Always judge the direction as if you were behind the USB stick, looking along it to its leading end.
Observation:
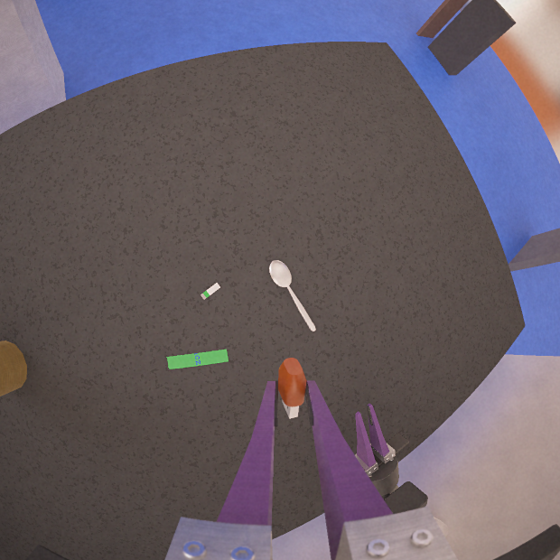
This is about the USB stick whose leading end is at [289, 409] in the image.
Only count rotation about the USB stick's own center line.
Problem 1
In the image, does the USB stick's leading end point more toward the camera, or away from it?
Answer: Away
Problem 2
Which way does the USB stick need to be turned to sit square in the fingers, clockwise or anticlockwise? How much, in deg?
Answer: Clockwise, 17°
